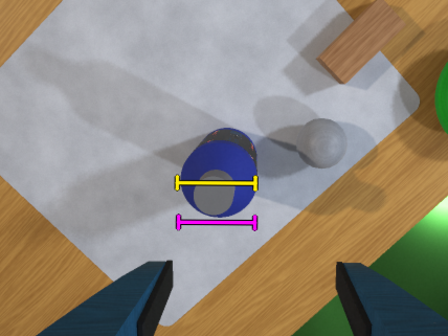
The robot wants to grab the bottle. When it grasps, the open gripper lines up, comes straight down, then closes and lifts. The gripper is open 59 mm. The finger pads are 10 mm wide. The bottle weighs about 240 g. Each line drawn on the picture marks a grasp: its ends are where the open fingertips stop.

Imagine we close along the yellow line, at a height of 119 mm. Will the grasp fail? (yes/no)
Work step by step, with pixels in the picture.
Open fingertips: [177, 182] and [255, 183]
Way in: clear.
The fingers overlap it by 23 mm from their tips.
Width at the pads: 28 mm
Once gripped, the pads press on it head-on.
Weight: about 240 g
Center of mass: [222, 169], 3 mm horizontally from the middle of where it's gripped
The pads can hold that.
Answer: no
